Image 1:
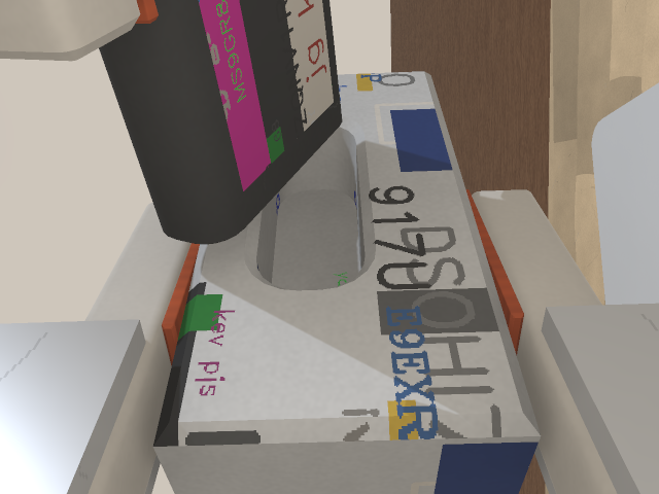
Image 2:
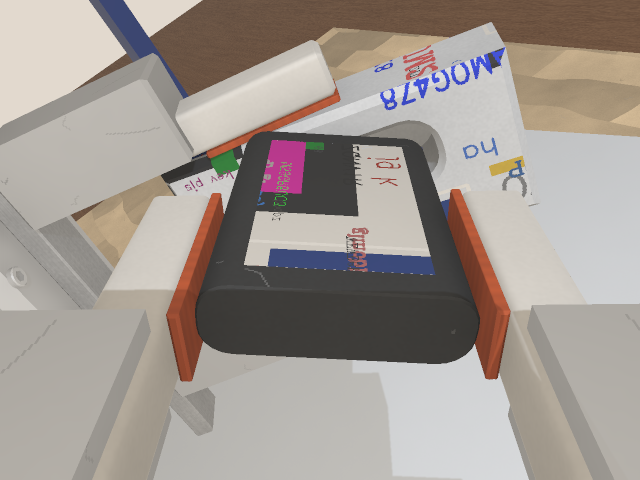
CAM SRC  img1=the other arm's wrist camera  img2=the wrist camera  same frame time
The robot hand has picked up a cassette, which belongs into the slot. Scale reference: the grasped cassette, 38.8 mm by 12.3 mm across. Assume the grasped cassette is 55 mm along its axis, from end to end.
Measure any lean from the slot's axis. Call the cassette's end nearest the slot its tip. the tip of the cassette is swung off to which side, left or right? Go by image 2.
left
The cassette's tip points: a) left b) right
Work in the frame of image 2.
a
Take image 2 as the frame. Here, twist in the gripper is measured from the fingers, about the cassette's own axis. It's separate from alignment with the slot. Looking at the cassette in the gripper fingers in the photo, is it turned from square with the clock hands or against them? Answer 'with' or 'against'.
with
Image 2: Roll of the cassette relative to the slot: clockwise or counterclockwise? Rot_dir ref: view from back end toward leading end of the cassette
Clockwise
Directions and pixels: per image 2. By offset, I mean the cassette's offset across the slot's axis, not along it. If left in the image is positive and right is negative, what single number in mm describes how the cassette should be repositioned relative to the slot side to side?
-3.3 mm
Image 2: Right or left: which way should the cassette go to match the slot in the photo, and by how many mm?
Right, 3.3 mm
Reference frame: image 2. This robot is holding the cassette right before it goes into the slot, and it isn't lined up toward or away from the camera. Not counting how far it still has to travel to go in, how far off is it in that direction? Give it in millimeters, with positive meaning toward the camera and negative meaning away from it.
+6.3 mm
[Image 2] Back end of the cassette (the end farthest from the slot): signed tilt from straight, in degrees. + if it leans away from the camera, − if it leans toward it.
-6°
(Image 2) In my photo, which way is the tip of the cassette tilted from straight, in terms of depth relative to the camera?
Away from the camera
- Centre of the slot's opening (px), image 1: (311, 185)
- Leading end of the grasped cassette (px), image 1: (262, 167)
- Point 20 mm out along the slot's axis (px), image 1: (302, 62)
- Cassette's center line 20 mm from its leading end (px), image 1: (234, 31)
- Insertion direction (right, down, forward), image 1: [0.04, 0.74, 0.67]
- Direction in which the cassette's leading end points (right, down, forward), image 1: [0.11, 0.79, 0.61]
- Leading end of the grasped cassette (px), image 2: (334, 160)
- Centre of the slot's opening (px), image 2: (348, 176)
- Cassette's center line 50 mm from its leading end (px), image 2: (336, 306)
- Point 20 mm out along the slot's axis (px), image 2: (346, 228)
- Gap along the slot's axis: 4.0 mm
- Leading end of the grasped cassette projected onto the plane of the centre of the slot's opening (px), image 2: (335, 151)
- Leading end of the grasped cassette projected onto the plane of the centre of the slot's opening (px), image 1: (265, 189)
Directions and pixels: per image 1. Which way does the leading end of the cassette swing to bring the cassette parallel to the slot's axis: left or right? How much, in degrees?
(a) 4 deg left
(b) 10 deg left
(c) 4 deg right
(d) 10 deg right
a
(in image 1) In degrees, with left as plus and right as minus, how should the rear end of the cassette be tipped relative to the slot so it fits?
-4°
